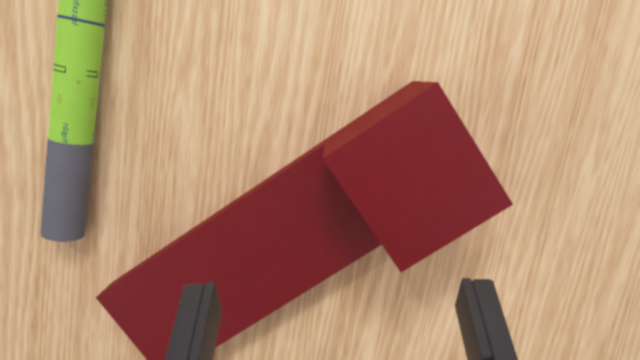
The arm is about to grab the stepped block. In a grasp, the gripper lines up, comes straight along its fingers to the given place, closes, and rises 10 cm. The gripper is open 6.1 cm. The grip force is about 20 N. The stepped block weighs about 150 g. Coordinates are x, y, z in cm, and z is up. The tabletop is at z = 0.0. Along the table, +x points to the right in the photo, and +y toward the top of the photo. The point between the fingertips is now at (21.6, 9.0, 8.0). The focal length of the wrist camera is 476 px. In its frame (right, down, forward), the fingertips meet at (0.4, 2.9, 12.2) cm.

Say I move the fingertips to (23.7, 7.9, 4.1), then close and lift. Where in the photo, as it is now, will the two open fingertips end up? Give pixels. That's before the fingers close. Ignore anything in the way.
(307, 275) and (487, 272)

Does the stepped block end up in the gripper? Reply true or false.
false
